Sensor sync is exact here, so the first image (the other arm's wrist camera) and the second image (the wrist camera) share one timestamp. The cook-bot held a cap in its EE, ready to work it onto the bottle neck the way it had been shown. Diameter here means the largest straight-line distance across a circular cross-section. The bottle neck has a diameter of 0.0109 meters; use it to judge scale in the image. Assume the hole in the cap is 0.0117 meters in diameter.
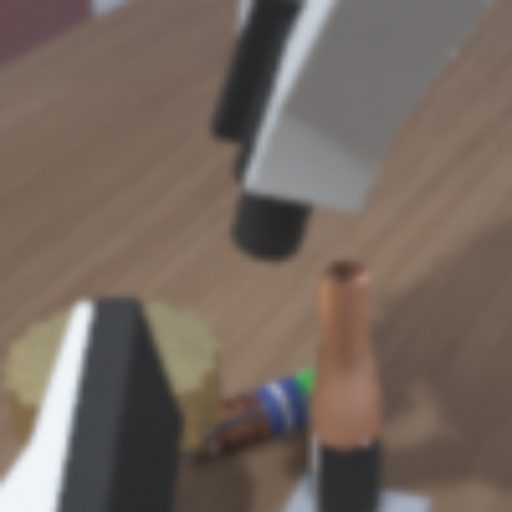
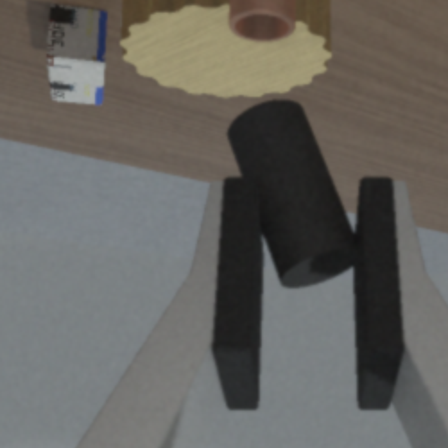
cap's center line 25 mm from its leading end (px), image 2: x=312, y=244
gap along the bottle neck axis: 10.2 mm
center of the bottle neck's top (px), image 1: x=344, y=270

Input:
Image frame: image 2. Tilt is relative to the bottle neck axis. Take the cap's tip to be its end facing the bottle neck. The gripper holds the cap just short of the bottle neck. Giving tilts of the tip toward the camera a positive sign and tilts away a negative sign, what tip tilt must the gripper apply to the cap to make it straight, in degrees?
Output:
+11°
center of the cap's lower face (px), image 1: x=266, y=237

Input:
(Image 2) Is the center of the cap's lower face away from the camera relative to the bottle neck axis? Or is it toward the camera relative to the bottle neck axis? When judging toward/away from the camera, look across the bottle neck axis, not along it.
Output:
away

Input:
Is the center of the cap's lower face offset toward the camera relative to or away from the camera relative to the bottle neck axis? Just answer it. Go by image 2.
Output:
away
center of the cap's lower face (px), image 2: x=265, y=122

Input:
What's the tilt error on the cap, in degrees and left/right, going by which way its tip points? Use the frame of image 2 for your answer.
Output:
19° left

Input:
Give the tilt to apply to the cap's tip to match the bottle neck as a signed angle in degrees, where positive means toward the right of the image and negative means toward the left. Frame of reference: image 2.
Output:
+19°
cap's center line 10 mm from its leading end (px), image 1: x=276, y=201
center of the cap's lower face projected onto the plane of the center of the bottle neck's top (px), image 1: x=267, y=281
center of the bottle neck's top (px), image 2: x=262, y=27
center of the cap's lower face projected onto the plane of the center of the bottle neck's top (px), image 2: x=266, y=70
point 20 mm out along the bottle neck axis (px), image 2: x=260, y=144
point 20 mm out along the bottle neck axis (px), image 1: x=344, y=183

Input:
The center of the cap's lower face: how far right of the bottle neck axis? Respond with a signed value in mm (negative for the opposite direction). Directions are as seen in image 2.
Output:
+0.8

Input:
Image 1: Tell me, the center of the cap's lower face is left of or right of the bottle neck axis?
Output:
left

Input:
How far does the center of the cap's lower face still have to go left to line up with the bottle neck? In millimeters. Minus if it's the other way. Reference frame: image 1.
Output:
-16.0
